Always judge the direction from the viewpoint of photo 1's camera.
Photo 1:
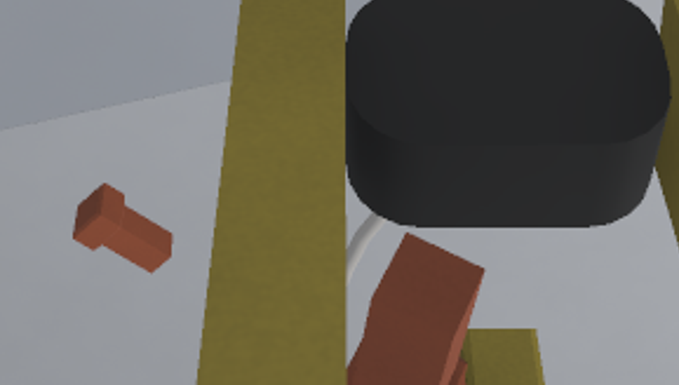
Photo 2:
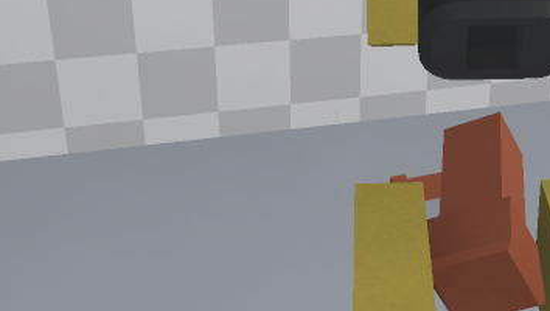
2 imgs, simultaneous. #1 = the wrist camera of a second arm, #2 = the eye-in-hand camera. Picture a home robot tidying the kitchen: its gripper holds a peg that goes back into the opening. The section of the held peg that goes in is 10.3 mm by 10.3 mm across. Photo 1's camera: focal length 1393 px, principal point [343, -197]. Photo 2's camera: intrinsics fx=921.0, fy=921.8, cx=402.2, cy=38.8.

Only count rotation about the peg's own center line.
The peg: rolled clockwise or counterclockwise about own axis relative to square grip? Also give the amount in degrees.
Clockwise, 25.8 degrees

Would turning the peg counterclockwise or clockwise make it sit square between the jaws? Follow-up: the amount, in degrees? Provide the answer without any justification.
Counterclockwise, 25.8 degrees
